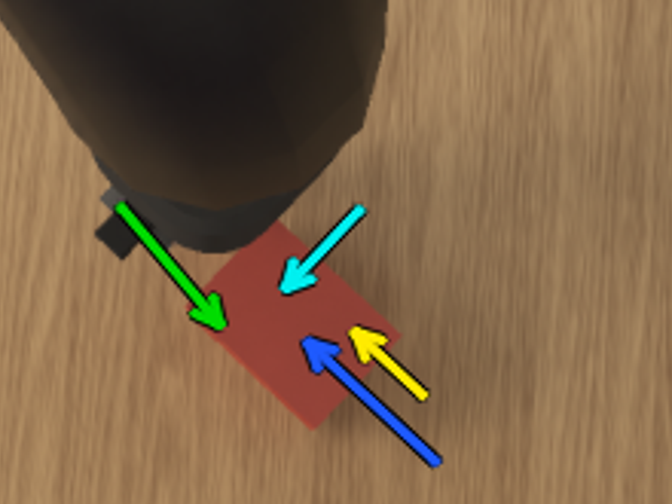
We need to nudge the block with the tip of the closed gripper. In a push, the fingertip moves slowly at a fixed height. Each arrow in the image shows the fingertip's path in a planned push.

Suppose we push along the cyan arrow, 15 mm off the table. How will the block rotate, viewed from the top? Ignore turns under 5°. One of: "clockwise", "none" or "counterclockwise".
counterclockwise
